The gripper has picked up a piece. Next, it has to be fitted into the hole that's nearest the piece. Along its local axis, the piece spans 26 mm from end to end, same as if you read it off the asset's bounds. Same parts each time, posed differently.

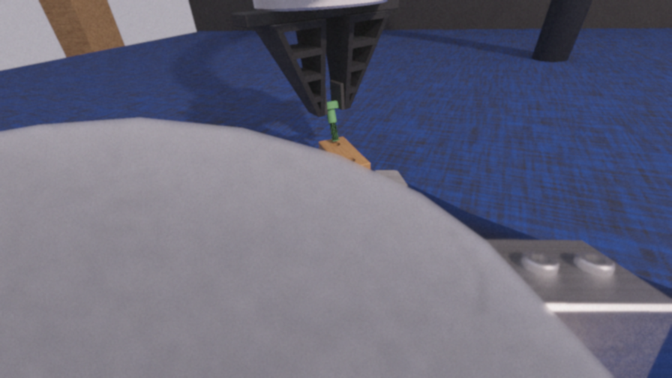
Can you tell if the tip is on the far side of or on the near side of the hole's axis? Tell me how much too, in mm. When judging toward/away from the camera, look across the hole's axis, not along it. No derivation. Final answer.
1.7 mm to the far side

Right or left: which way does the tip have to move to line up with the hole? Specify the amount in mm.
0.4 mm left
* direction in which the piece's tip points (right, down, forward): [0.17, 0.96, 0.20]
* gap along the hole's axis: 1.8 mm

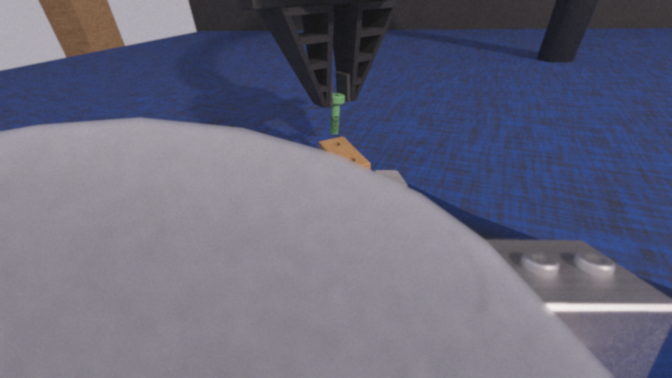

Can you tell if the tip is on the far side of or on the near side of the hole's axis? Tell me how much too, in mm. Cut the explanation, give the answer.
5.3 mm to the far side

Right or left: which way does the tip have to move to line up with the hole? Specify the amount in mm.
0.4 mm right
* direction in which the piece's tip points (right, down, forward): [-0.06, 0.88, 0.48]
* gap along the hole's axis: 6.0 mm
